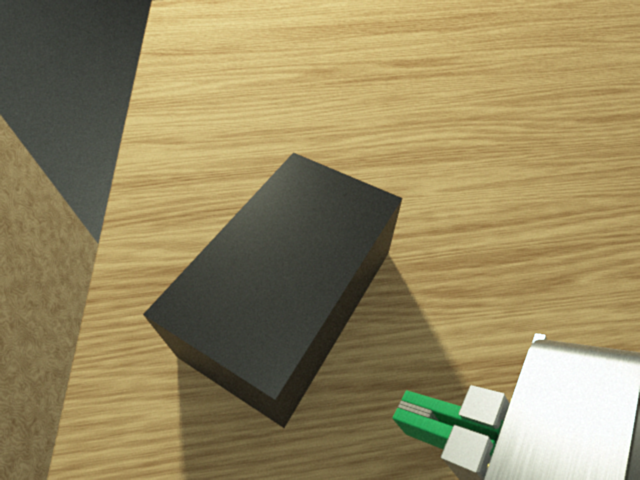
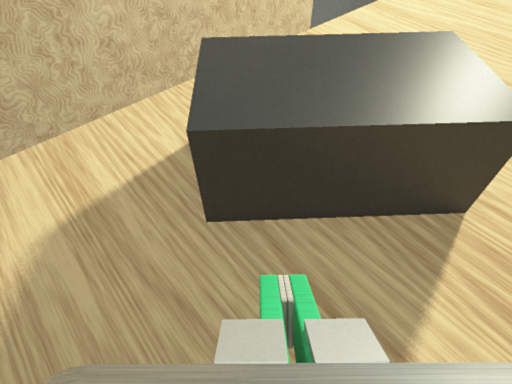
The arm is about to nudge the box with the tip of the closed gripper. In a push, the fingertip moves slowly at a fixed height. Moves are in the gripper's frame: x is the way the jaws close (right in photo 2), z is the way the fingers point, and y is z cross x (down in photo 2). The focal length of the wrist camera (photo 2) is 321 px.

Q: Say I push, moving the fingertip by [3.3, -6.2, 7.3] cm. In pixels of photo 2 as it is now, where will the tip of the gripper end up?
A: [327, 144]

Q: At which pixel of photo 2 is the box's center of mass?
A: [332, 124]

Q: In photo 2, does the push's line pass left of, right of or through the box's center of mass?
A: Through it

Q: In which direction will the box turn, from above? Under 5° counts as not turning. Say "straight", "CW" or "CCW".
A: straight

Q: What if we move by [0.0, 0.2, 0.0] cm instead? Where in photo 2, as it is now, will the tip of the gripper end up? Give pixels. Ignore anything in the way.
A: [282, 300]
